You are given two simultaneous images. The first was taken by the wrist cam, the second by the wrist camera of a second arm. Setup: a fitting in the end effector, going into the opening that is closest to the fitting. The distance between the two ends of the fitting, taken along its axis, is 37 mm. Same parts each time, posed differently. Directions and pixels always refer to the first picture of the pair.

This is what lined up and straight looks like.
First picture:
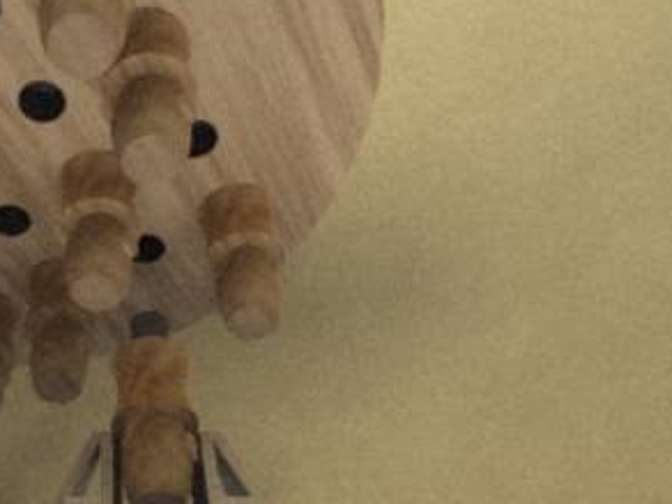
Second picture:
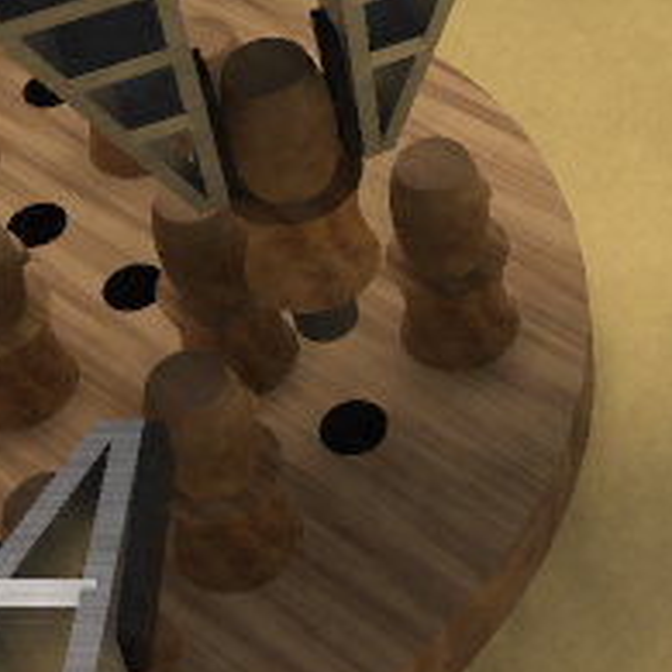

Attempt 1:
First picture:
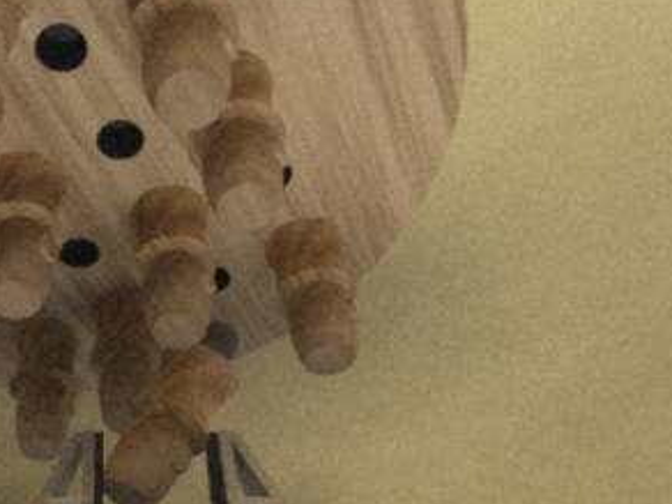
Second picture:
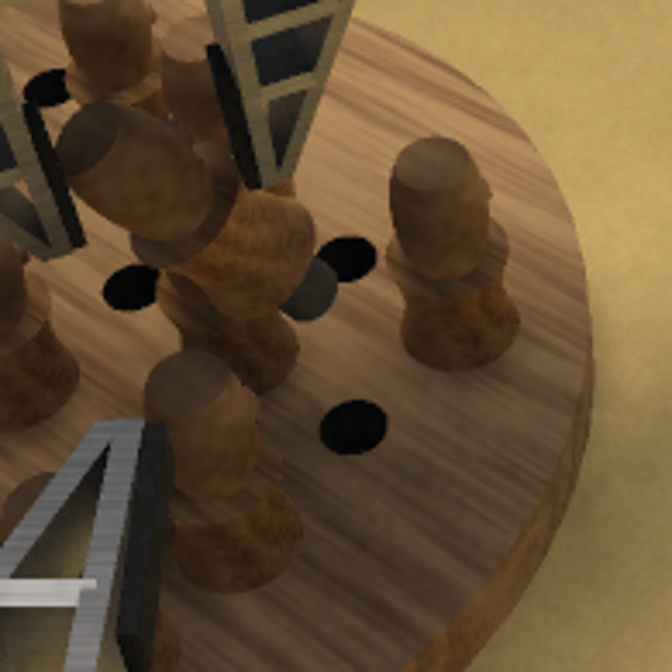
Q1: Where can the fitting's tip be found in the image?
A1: (221, 334)
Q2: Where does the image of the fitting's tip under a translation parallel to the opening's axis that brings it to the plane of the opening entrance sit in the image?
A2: (211, 262)
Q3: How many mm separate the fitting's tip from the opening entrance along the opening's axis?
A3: 18.3 mm

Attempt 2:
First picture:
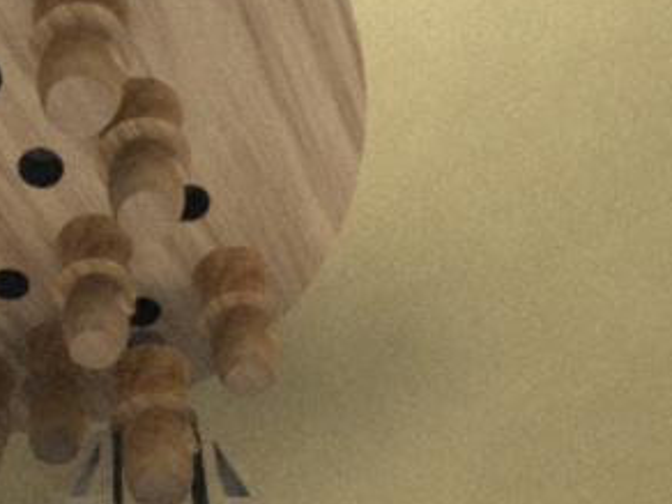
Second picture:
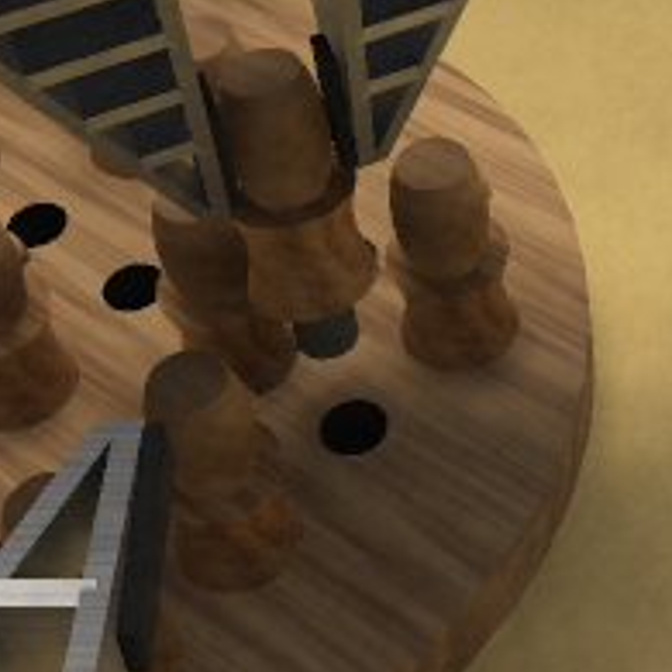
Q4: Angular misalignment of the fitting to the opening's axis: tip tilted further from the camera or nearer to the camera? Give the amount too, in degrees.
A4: 7 degrees further
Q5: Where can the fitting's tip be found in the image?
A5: (145, 344)
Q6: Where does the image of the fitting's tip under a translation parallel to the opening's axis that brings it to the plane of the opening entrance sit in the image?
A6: (142, 300)
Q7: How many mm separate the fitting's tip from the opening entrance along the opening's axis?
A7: 12.5 mm

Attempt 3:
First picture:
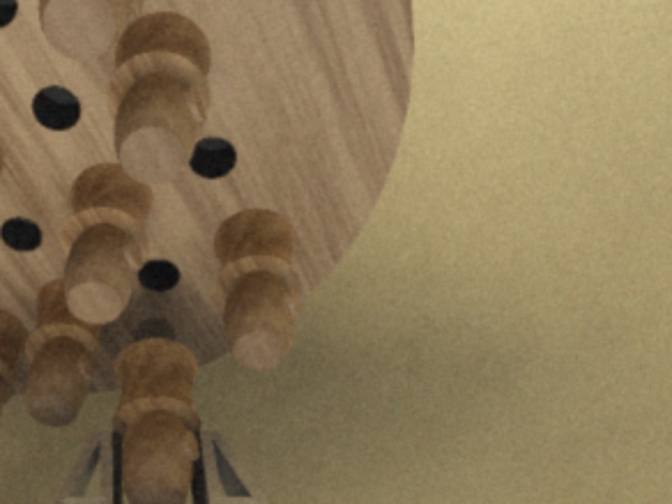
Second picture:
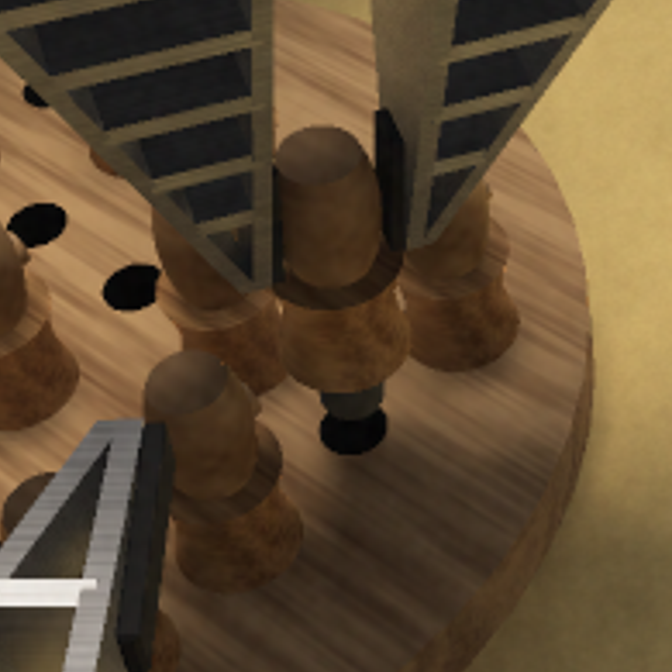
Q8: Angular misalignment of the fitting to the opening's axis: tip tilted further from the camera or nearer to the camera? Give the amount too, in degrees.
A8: 1 degree nearer
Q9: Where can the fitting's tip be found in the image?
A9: (155, 330)
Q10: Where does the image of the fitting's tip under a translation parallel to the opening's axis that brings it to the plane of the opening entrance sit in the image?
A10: (158, 292)
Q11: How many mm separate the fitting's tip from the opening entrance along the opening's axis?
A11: 10.6 mm

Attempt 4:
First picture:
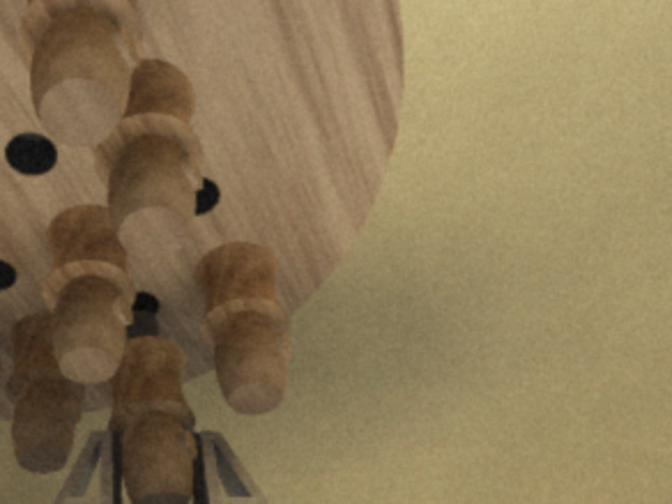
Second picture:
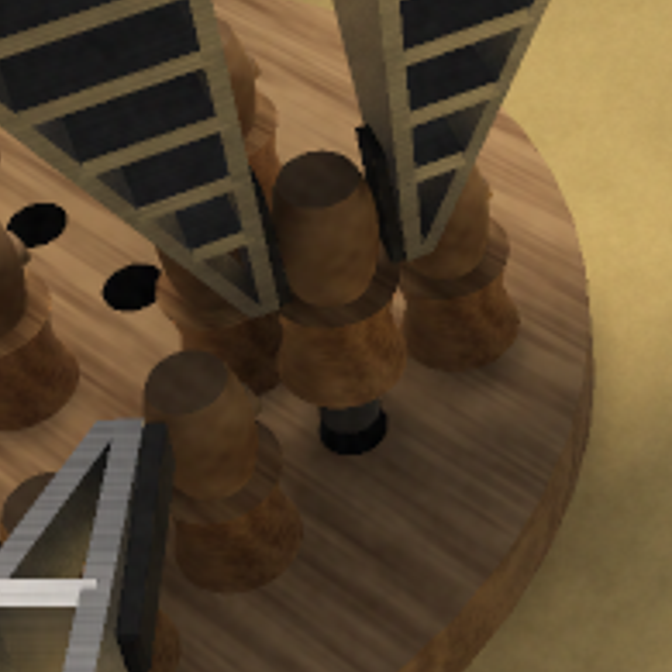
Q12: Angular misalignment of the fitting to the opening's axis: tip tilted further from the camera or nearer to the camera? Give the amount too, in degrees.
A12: 1 degree nearer
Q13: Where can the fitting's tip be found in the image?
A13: (138, 323)
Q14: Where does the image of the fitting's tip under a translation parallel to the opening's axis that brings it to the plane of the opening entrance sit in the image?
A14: (137, 308)
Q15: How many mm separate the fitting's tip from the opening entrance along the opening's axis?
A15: 3.7 mm

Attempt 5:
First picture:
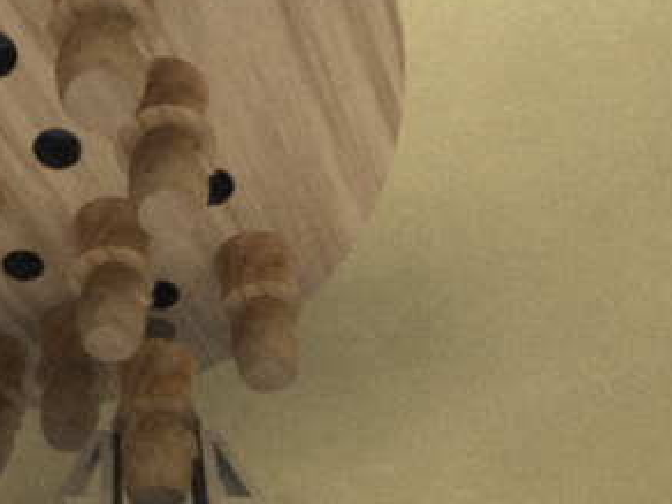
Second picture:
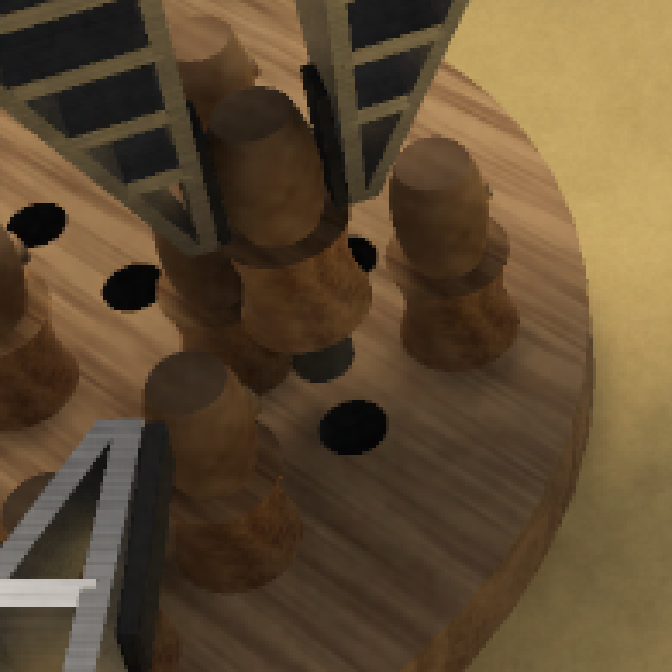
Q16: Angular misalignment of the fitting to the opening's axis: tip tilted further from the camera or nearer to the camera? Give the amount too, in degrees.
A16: 3 degrees further
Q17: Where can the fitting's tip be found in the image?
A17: (155, 330)
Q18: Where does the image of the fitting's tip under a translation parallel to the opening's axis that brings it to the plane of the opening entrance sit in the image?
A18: (153, 288)
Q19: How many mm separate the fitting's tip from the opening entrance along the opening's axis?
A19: 10.9 mm
